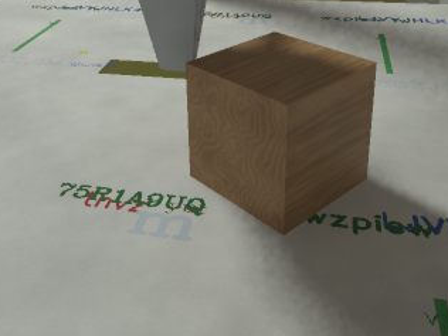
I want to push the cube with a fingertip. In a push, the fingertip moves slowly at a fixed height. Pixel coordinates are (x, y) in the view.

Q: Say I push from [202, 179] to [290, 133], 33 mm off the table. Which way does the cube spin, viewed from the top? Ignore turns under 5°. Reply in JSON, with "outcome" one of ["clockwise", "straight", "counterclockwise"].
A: {"outcome": "counterclockwise"}
